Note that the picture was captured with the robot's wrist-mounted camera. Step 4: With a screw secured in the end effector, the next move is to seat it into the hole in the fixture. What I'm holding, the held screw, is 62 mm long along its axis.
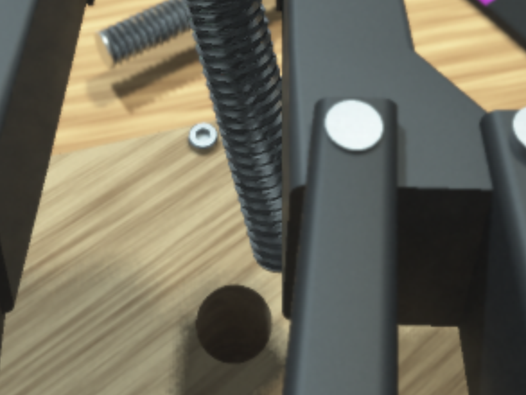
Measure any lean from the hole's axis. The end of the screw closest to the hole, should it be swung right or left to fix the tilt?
It should be swung left.
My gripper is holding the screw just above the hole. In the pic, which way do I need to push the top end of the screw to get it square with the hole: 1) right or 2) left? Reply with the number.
1
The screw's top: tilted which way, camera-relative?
Away from the camera.
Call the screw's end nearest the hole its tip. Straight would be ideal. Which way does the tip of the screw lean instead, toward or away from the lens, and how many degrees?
Toward the lens, 16°
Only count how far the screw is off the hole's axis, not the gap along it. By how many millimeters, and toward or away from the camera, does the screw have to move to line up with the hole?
1 mm toward the camera.
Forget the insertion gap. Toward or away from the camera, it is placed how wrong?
Too far away from the camera
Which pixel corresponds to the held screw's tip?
(287, 246)
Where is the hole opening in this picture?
(234, 322)
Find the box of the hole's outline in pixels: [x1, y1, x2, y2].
[195, 284, 272, 363]
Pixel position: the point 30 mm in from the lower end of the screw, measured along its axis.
(239, 61)
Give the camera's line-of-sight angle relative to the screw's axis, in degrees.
48°
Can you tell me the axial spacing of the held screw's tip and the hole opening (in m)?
0.017 m
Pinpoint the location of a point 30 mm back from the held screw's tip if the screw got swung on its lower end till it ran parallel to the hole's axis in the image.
(296, 105)
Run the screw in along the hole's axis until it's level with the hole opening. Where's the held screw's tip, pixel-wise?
(283, 314)
